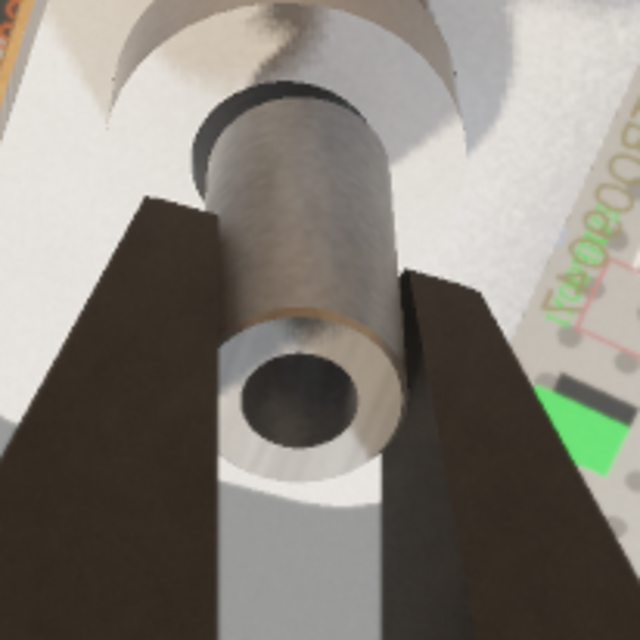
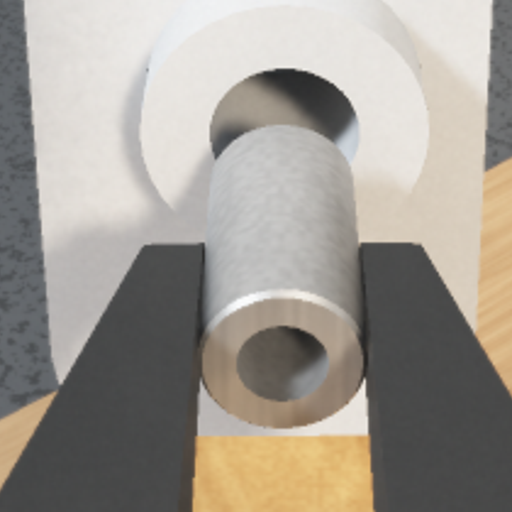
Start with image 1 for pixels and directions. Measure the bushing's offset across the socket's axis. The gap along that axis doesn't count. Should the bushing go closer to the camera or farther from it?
Farther
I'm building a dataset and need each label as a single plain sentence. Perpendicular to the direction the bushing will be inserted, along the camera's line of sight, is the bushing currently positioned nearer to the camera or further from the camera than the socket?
It is positioned nearer to the camera.
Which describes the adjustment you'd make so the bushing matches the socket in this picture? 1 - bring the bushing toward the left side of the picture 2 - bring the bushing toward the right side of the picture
1
